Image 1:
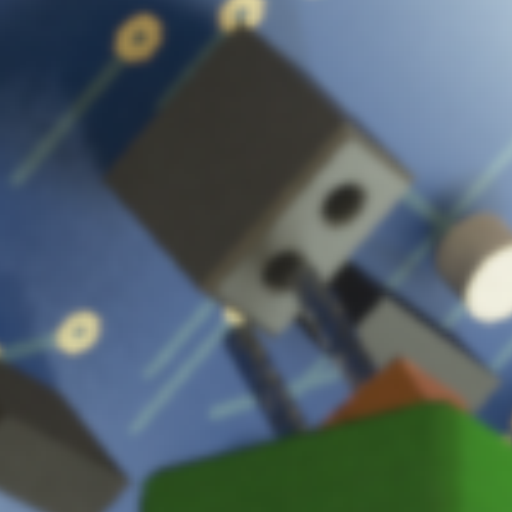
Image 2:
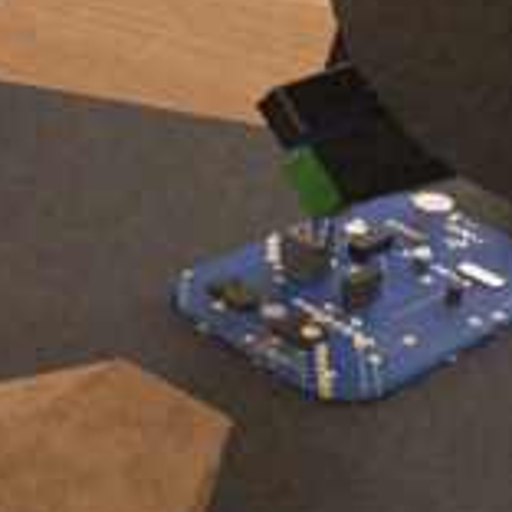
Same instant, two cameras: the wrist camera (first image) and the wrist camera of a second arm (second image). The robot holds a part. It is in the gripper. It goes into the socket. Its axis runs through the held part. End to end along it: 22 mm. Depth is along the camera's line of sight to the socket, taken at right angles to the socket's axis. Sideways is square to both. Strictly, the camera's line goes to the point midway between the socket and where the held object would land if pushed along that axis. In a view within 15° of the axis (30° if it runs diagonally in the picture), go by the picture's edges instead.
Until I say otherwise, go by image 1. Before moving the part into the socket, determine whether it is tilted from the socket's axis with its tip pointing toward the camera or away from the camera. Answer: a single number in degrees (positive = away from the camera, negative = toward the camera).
-1

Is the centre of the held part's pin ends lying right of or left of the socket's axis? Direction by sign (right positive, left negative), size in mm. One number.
-3.1

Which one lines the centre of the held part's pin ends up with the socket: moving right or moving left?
Right

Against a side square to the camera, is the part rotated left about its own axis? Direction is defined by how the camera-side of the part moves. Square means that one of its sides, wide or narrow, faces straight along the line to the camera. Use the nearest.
Yes

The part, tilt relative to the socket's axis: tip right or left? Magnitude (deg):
Right, 9°
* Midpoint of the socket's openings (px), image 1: (313, 238)
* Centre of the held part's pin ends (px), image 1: (270, 306)
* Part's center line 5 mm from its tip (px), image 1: (321, 393)
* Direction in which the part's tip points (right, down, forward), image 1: [-0.42, -0.69, 0.59]
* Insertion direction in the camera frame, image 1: [-0.53, -0.58, 0.62]
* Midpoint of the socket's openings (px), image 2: (308, 234)
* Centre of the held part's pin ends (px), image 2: (321, 238)
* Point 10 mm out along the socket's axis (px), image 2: (313, 189)
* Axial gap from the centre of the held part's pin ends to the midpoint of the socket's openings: 0.5 mm
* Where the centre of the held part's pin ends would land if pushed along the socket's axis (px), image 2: (320, 240)
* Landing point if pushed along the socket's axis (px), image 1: (263, 299)

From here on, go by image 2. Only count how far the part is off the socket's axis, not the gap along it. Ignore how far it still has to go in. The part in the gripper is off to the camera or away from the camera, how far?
To the camera, 1.9 mm.

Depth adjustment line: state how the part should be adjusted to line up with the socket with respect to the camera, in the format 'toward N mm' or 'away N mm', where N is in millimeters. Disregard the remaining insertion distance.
away 1.9 mm
